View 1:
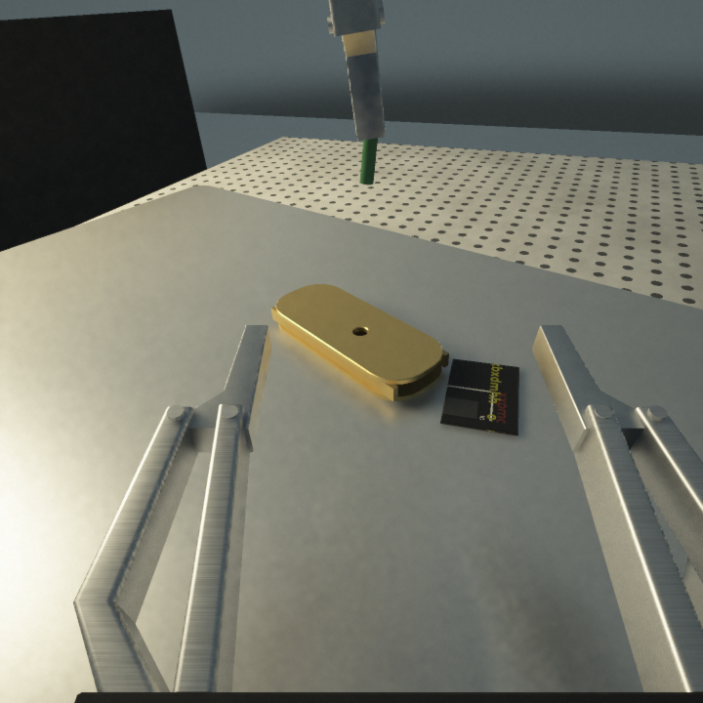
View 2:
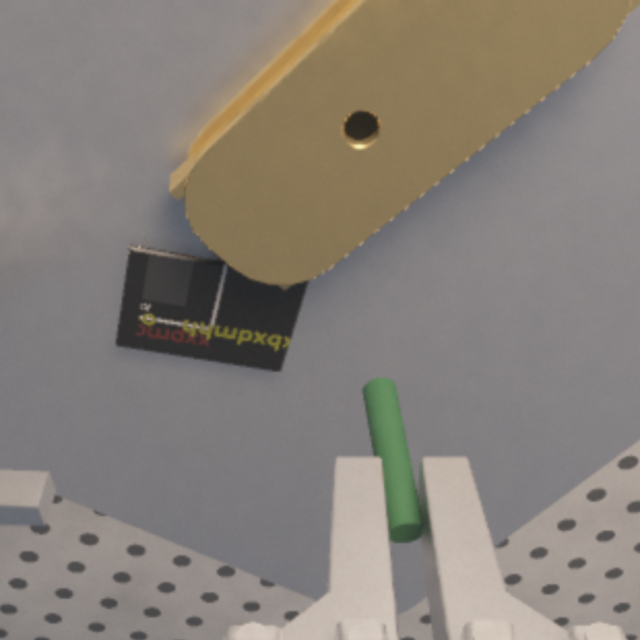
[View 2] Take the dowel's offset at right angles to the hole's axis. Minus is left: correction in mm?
5 mm
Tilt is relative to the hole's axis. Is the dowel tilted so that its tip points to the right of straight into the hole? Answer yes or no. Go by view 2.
no
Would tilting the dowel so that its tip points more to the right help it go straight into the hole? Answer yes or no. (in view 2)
yes
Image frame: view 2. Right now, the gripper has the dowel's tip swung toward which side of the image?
Left
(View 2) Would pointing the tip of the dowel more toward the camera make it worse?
Yes
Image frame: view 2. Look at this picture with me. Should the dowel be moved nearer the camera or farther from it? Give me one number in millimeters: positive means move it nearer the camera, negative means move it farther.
+5 mm
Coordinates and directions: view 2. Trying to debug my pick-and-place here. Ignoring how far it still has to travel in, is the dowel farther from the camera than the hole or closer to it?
Farther
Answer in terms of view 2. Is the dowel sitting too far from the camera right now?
Yes
